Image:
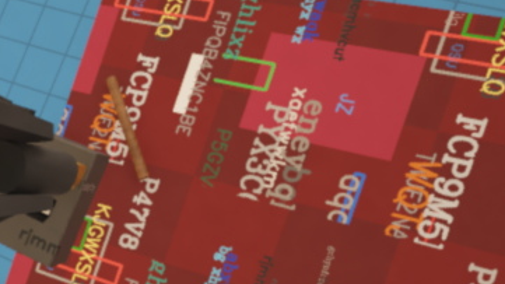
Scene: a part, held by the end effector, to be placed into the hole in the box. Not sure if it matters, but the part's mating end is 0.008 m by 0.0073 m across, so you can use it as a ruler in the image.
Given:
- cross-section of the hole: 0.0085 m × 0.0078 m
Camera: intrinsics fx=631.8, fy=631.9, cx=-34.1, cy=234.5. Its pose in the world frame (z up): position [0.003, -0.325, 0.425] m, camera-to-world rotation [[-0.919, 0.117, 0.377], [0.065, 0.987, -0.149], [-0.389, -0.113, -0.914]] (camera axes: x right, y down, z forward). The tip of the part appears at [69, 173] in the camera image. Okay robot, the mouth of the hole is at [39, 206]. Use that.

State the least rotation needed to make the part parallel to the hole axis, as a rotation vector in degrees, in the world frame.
[0, 0, 0]

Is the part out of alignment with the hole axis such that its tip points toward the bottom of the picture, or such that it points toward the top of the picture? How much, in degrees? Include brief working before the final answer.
Tip at [69, 173]
30 mm back along its center line: [32, 169]
If it were straight, that would be at [32, 169]
The difference has a component of 0.0 px toward the top of the picture
At about 4.14 px/mm, that's 0.0 / 4.14 = 0.0 mm
Its back end leans asin(0.0 / 30) = 0° that way
Answer: 0°

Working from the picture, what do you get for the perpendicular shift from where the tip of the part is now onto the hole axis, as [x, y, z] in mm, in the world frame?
[10.5, 8.0, -2.2]

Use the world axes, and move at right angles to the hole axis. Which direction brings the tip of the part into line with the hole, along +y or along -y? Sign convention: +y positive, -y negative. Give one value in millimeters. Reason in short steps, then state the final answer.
Move toward the bottom of the picture ≈ 9.9 mm, along [0.16, 0.97, -0.17]
Move to the far side ≈ 9.1 mm, along [0.98, -0.17, -0.06]
y: 9.9 × 0.97 + 9.1 × -0.17 = 8.1 mm
Answer: 8.1

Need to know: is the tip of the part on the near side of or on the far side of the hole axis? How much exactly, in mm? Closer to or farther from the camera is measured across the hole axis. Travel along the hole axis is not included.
9.1 mm to the near side

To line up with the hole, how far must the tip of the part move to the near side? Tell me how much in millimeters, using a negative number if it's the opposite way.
-9.1
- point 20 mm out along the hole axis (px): [13, 208]
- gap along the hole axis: 0.4 mm
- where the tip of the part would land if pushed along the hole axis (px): [70, 173]
